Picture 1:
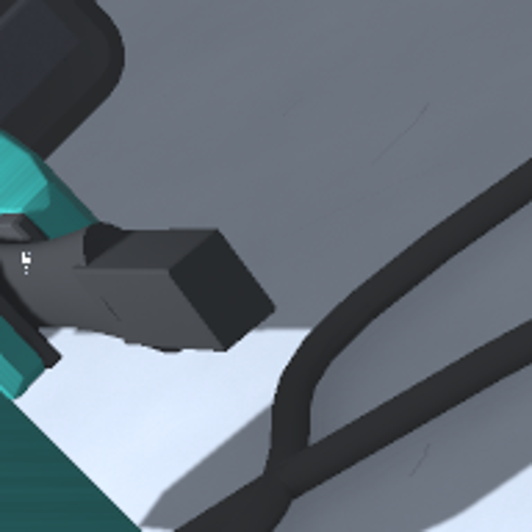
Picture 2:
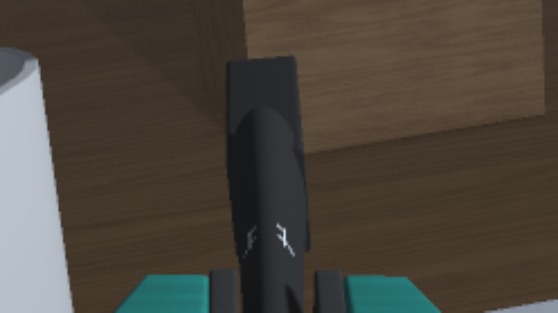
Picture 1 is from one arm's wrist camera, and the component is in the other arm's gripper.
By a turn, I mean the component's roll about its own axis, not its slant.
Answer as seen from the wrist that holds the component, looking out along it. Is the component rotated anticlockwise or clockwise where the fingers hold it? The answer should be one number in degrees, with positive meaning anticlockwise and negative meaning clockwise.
6
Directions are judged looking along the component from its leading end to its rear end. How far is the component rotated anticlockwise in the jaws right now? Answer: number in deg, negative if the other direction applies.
-6
